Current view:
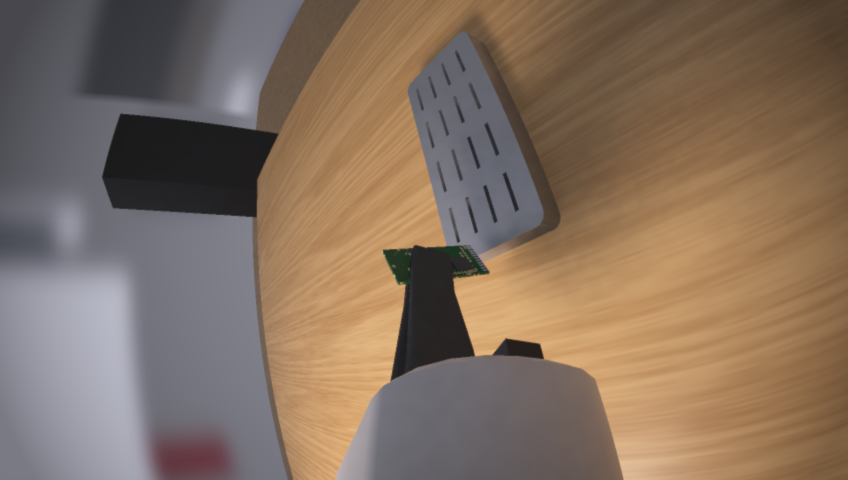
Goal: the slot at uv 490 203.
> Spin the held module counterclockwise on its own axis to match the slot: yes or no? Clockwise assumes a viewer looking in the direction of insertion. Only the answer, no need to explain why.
No

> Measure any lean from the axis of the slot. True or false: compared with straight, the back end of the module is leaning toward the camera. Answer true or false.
false

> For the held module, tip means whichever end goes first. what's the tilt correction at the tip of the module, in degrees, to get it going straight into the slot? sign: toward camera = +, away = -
-9°

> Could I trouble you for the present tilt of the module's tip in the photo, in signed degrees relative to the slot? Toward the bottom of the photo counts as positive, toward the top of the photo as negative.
-5°

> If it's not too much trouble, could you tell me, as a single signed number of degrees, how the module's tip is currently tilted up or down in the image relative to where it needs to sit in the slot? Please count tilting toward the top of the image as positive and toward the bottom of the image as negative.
+5°

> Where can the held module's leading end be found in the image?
(479, 259)

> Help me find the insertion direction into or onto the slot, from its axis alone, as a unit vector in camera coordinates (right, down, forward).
[0.77, 0.04, 0.64]

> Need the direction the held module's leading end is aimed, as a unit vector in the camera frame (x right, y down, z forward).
[0.86, -0.04, 0.50]

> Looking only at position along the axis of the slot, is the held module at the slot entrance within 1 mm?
No

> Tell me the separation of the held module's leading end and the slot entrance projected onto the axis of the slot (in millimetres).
6.2 mm

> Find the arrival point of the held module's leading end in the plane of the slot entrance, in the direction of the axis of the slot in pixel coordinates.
(486, 259)
